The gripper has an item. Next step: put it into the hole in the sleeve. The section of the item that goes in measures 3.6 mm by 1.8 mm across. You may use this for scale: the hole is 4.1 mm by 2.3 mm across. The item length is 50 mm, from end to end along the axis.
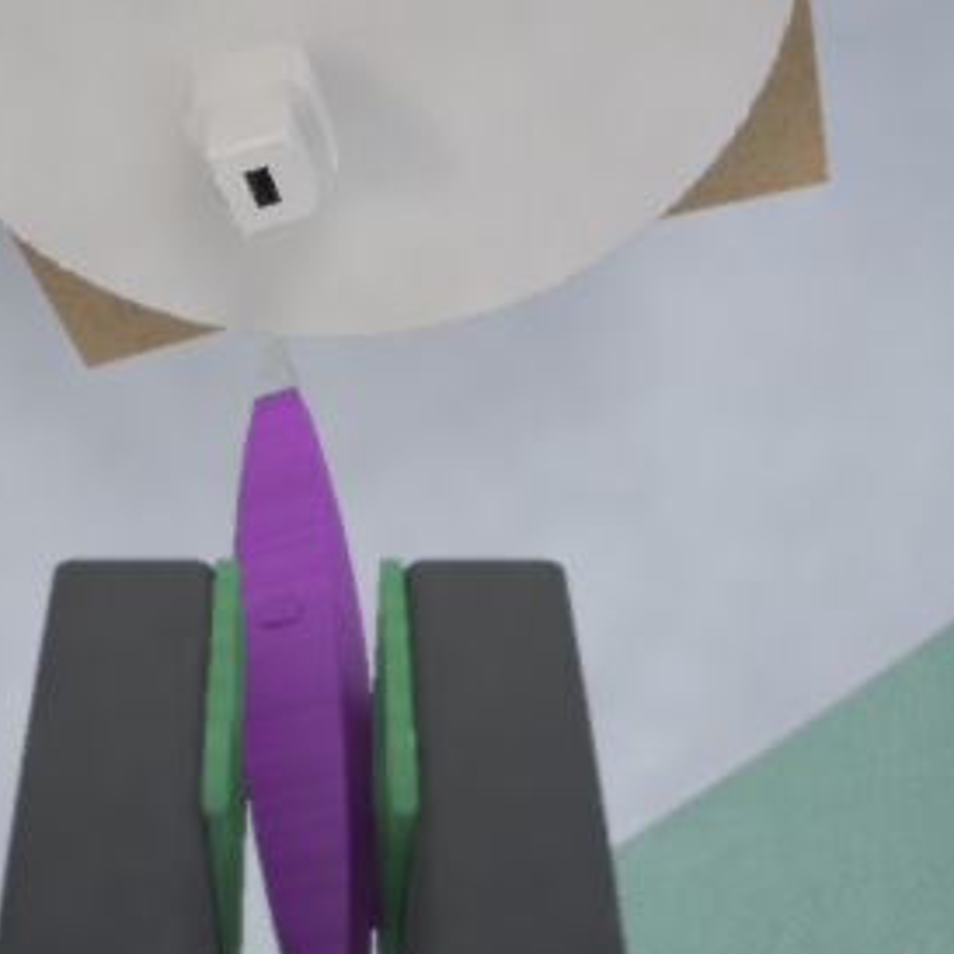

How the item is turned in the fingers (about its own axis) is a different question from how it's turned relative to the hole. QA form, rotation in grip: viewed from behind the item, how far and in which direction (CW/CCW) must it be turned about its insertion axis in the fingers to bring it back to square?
19° CW
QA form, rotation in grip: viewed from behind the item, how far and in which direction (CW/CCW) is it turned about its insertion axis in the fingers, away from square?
19° CCW
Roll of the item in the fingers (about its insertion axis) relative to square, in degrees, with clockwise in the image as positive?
-19°
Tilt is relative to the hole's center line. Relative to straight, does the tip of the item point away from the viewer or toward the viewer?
toward
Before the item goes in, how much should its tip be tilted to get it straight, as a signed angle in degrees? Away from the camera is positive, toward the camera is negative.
+6°
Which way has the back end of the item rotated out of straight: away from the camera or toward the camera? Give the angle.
Away from the camera, 6°
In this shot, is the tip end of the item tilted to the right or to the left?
It's tilted to the left.
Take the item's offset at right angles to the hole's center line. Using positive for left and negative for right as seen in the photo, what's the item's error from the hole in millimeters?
-1.3 mm
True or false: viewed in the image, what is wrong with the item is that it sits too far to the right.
True
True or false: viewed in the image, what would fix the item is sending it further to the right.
False
